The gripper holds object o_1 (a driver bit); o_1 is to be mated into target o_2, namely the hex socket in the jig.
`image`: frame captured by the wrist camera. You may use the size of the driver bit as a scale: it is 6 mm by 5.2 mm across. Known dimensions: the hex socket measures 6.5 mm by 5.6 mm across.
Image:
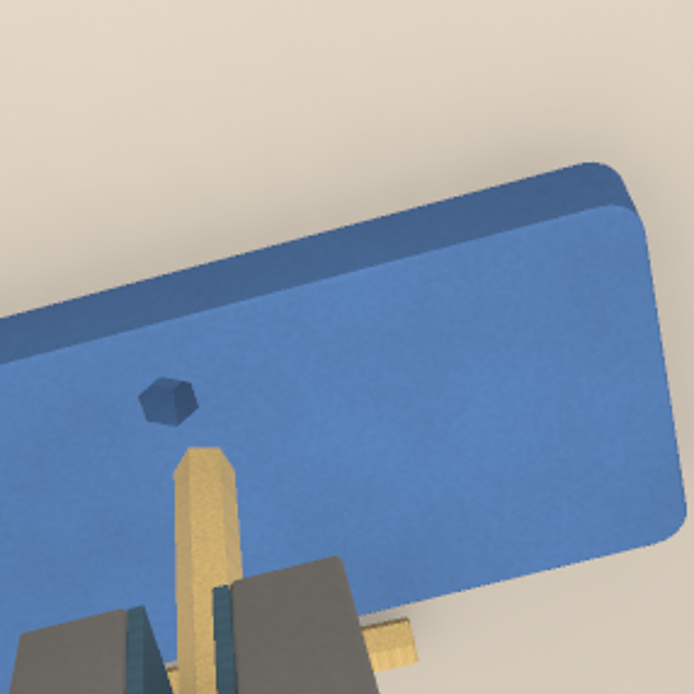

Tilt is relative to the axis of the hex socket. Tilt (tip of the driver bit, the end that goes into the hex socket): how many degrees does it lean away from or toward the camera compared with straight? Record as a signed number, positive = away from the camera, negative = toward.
8°
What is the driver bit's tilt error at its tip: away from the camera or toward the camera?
The tip is off by 8° away from the camera.
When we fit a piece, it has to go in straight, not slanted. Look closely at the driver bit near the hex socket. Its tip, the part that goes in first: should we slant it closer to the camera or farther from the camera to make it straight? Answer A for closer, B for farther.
A
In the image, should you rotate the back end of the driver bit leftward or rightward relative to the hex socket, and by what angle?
Rightward, 2°
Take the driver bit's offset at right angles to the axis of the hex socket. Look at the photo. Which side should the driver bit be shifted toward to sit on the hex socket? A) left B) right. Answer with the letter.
A
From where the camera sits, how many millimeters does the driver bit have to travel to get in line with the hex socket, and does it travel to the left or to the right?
2.9 mm, to the left
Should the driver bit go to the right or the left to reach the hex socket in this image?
The left
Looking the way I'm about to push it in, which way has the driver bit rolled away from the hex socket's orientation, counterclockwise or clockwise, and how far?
Counterclockwise, 16°.
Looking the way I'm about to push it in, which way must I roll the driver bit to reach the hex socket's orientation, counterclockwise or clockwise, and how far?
Clockwise, 16°.
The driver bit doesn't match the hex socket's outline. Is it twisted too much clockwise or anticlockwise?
anticlockwise
